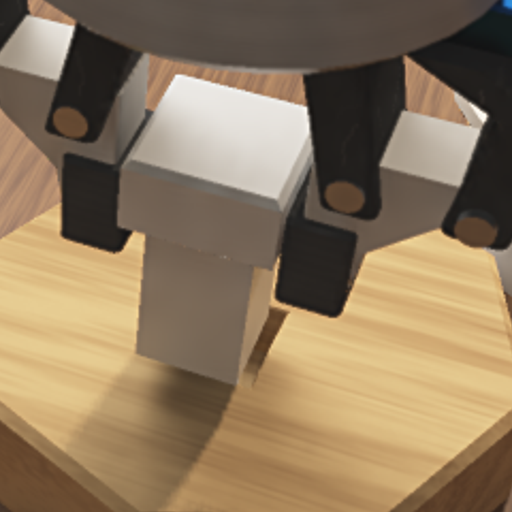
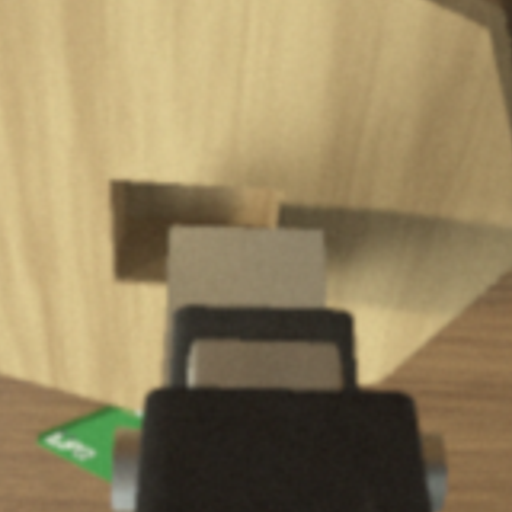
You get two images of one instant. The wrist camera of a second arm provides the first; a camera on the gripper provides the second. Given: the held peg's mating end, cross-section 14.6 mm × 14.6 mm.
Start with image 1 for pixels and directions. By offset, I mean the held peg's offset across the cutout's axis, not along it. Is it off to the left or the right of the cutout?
left
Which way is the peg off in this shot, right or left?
It's off to the left.
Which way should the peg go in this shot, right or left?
It should go right.
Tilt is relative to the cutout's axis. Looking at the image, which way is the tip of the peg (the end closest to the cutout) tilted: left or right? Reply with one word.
left
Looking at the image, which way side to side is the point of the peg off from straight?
Left
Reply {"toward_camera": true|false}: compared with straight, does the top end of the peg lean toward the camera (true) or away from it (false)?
{"toward_camera": true}
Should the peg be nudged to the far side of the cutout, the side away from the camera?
Yes
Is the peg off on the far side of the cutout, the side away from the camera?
No
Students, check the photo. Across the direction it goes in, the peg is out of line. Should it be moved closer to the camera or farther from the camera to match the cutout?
Farther
